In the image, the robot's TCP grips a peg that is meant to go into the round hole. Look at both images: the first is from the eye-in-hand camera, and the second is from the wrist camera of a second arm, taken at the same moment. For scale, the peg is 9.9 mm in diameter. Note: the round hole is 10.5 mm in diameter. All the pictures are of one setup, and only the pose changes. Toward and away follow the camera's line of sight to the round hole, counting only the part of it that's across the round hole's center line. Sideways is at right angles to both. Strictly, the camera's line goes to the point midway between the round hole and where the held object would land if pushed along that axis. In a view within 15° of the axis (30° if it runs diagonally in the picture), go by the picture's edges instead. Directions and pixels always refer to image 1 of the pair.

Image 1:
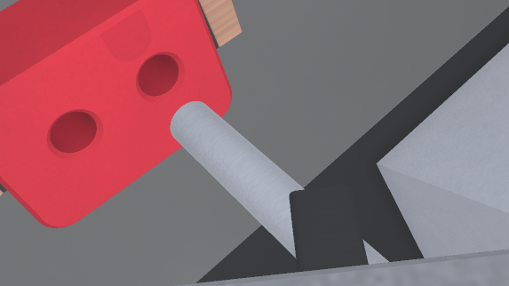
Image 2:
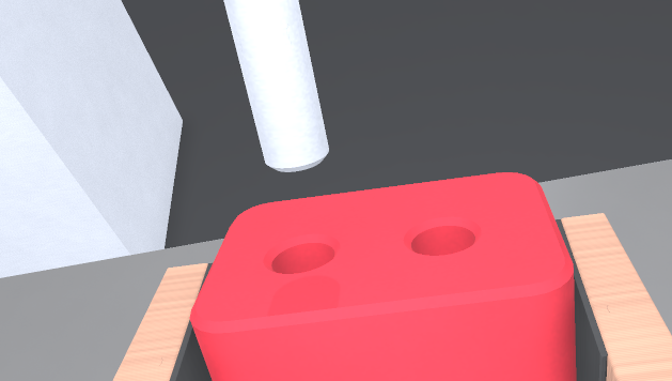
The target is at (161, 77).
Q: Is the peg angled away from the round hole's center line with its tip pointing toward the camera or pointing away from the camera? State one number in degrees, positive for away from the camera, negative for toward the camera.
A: -1
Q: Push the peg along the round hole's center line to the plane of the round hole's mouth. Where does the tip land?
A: (155, 89)
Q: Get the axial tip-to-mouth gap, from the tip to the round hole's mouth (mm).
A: 15 mm

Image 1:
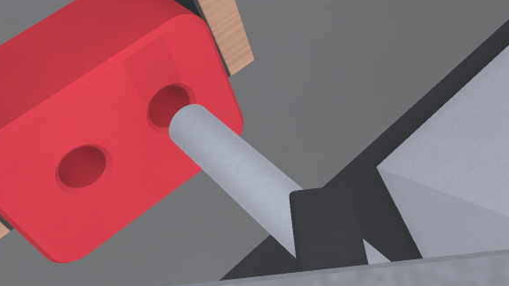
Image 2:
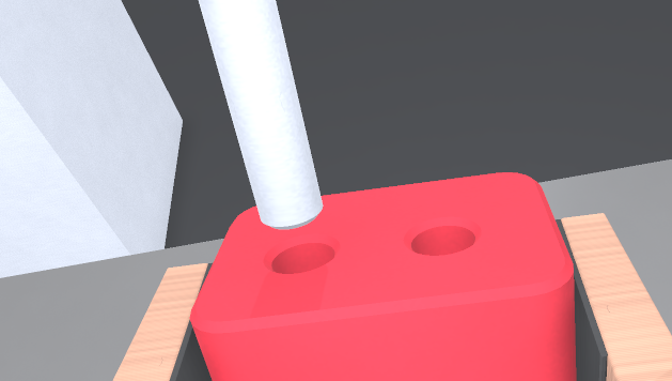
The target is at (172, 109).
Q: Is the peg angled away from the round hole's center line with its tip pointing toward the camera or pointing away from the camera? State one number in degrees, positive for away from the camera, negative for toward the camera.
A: 0
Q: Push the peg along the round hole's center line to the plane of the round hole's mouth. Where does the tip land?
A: (171, 108)
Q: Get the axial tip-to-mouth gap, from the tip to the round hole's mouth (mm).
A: 7 mm

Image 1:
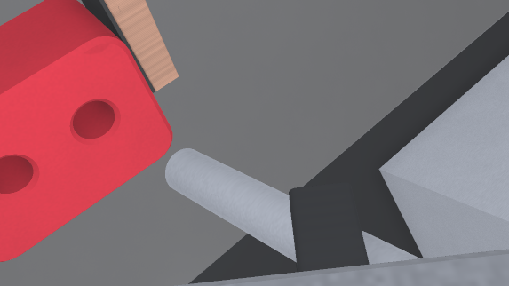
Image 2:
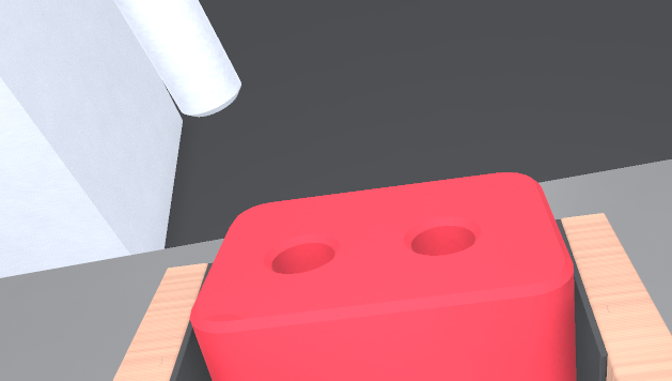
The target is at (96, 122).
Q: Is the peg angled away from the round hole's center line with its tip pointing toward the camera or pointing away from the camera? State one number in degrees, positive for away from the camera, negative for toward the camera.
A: 10
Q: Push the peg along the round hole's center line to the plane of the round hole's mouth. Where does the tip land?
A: (133, 116)
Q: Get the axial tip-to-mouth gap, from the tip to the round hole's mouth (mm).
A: 25 mm
